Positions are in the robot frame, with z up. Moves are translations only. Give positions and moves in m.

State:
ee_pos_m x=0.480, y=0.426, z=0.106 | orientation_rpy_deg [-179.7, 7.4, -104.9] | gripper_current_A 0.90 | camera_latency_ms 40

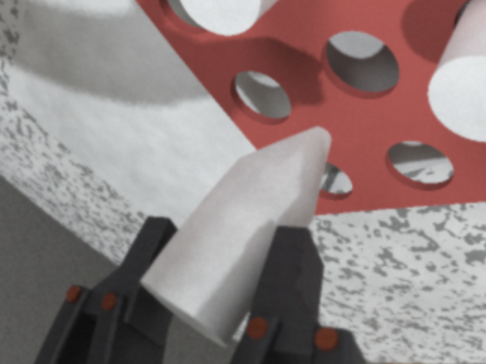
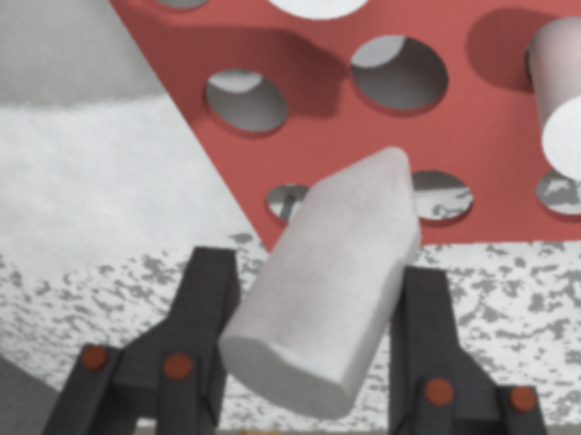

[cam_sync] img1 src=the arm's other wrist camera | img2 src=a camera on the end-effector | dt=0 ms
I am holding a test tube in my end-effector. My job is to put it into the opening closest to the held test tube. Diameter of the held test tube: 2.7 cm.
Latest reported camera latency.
40 ms
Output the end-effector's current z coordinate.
0.106
